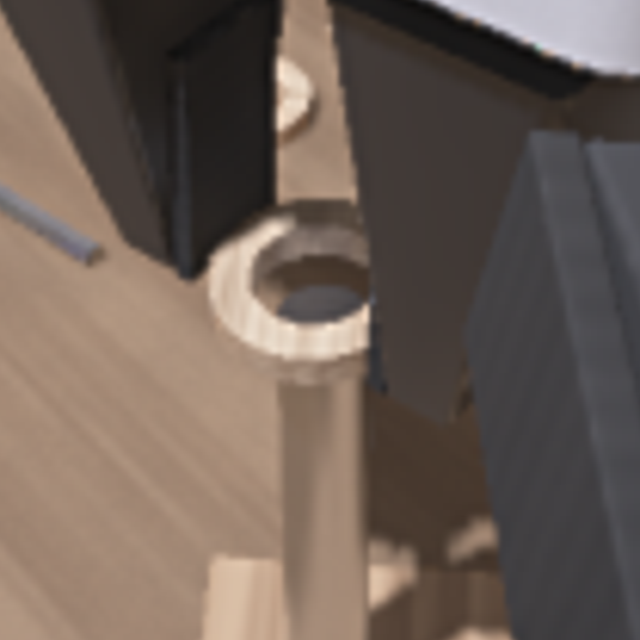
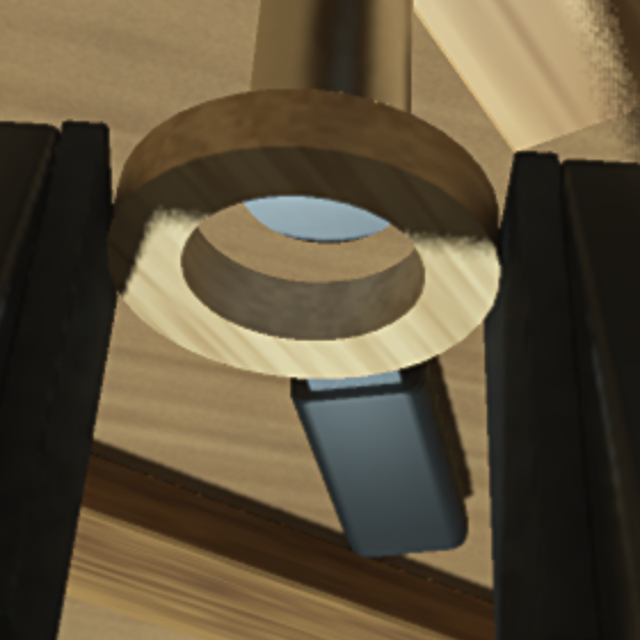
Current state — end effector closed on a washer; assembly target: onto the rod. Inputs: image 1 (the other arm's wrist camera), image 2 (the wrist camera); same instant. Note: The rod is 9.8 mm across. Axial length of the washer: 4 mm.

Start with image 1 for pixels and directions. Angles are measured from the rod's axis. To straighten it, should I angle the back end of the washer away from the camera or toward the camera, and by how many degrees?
Away from the camera, 2 degrees
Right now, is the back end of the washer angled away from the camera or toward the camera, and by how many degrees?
Toward the camera, 2 degrees
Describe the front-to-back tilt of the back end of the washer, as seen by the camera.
Leaning toward the camera
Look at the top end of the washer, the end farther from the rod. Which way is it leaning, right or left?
Left
